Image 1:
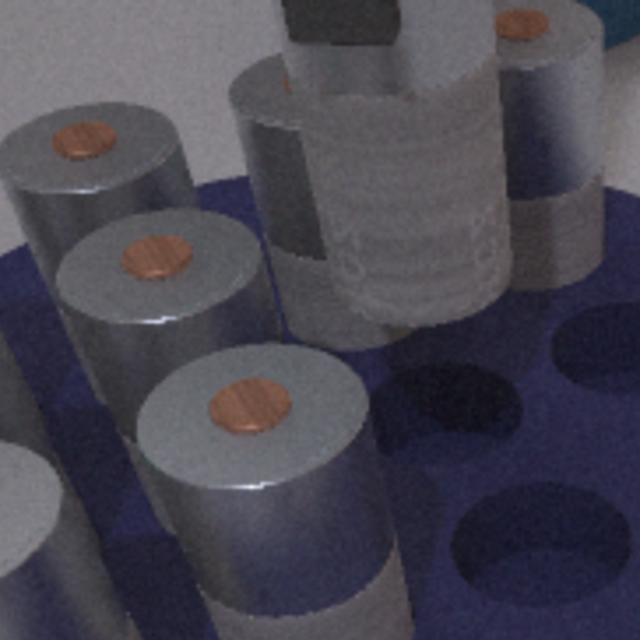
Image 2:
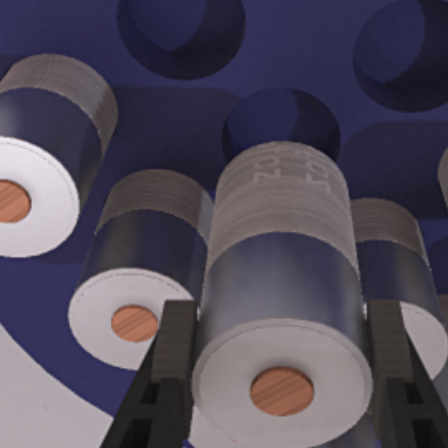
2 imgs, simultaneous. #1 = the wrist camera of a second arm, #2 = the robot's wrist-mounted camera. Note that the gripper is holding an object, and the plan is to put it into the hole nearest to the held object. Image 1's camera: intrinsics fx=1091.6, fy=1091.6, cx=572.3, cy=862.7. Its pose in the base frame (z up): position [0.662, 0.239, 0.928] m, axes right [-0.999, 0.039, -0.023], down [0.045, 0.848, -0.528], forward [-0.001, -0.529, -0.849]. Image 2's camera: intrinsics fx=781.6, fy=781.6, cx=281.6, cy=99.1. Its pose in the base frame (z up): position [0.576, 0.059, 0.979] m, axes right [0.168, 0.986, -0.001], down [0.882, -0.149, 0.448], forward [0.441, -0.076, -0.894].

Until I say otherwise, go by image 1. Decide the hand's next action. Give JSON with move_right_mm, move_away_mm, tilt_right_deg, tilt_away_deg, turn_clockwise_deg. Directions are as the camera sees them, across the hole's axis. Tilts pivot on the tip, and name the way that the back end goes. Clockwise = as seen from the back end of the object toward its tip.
{"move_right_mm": -0.2, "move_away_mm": 0.4, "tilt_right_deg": 0, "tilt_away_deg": 0, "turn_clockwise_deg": 0}
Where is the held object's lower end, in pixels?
[422, 275]
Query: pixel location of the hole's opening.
[441, 412]
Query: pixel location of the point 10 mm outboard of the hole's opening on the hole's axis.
[434, 368]
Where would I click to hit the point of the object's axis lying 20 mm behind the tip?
[405, 158]
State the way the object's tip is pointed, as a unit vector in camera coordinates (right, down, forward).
[0.02, 0.53, 0.85]
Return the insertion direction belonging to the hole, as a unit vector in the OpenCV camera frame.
[0.02, 0.53, 0.85]
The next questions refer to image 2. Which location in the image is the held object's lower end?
[282, 198]
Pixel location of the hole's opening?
[281, 141]
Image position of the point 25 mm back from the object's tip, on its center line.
[282, 261]
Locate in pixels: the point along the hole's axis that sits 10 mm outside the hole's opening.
[280, 159]
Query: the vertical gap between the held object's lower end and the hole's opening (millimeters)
29 mm
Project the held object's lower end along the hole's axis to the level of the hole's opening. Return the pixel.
[282, 140]
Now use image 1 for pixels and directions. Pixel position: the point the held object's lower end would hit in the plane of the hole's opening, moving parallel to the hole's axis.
[442, 413]
